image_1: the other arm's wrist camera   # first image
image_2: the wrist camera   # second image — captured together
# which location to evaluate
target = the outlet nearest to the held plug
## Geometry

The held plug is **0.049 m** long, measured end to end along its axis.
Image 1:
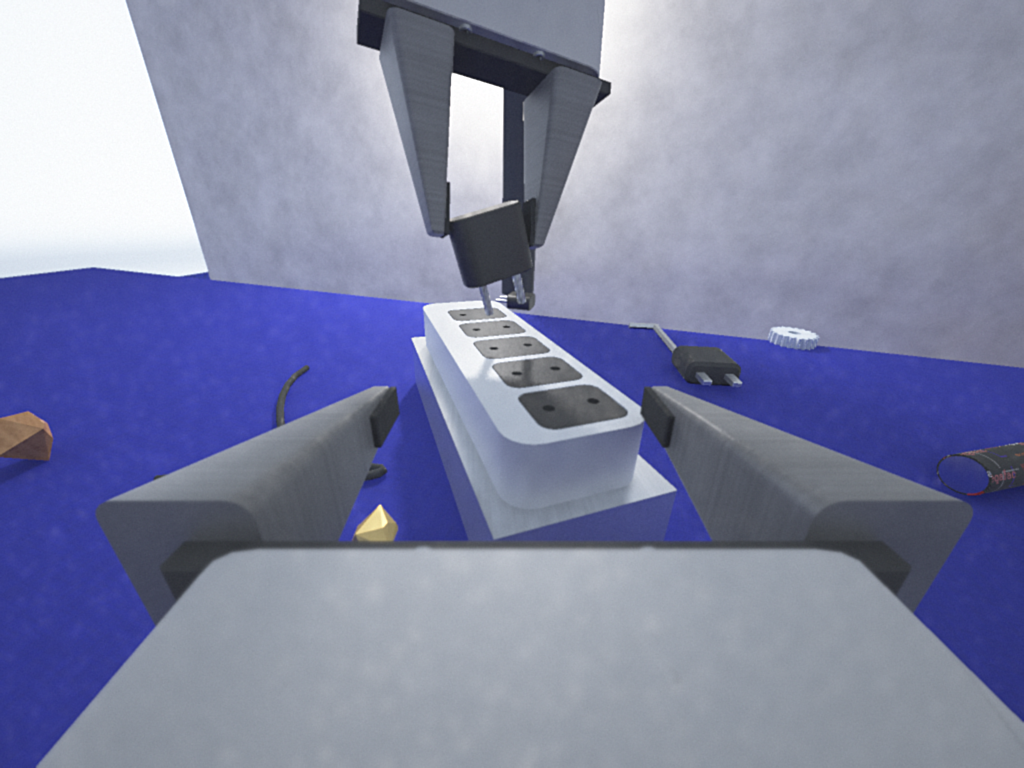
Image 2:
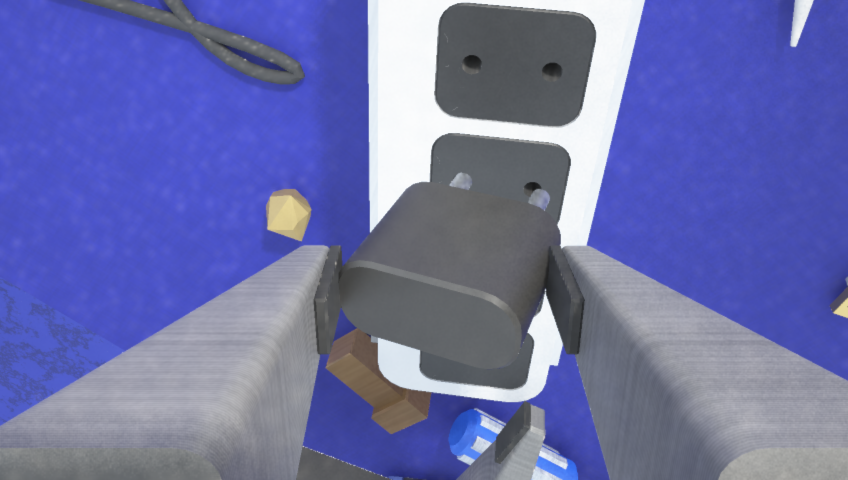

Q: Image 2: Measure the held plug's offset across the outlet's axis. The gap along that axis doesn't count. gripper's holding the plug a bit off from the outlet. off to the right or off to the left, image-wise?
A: to the right

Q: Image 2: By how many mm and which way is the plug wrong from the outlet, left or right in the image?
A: 1 mm right

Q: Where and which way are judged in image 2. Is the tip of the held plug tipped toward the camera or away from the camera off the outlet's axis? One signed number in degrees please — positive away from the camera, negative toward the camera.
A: 1.2

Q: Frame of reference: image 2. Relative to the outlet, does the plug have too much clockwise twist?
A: No.

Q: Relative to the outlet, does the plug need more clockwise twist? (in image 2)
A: Yes.

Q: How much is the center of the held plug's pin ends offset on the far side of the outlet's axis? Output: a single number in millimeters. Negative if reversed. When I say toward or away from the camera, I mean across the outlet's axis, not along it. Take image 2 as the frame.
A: -11

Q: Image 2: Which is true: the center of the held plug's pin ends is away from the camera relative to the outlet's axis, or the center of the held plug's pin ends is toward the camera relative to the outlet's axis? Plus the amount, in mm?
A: 11 mm toward

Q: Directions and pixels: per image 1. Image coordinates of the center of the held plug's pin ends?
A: (506, 308)

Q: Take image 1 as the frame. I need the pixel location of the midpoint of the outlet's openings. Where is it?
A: (511, 346)

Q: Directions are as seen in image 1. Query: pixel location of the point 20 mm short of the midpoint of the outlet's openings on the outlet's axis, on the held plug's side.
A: (511, 309)

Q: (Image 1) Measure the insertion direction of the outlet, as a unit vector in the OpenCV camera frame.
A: [-0.02, 0.90, 0.43]

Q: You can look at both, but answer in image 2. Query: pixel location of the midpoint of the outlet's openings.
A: (496, 185)

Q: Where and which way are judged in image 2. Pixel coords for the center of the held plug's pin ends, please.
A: (502, 187)

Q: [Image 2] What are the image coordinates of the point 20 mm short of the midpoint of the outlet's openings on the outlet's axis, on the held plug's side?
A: (492, 229)

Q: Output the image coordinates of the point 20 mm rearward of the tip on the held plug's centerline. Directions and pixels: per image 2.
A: (474, 233)

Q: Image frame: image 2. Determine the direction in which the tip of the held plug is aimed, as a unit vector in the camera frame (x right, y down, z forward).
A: [0.38, -0.55, 0.75]

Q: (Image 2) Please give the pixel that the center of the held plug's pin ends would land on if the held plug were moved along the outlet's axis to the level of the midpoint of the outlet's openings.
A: (504, 150)

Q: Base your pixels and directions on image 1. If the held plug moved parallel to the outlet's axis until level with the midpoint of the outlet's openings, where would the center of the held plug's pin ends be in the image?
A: (505, 339)

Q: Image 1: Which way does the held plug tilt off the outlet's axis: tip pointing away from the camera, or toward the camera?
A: away
